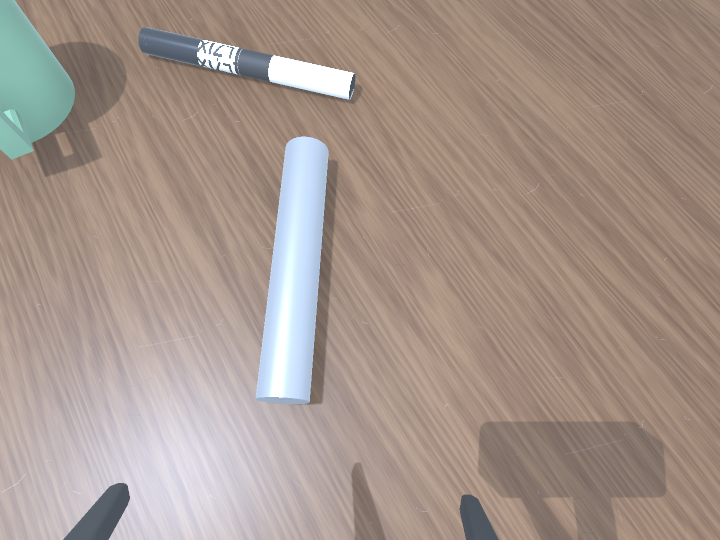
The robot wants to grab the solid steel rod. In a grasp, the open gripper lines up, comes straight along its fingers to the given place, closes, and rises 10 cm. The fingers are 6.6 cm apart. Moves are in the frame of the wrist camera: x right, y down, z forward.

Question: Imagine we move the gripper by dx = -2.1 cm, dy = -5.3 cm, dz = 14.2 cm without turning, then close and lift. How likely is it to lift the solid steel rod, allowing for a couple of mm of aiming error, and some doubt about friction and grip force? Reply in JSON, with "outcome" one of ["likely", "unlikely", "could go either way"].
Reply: {"outcome": "could go either way"}

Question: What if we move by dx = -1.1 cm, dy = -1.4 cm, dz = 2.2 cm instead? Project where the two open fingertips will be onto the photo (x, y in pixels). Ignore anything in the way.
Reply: (129, 392) and (396, 402)

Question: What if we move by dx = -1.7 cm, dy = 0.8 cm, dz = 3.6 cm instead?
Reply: (130, 460) and (370, 468)
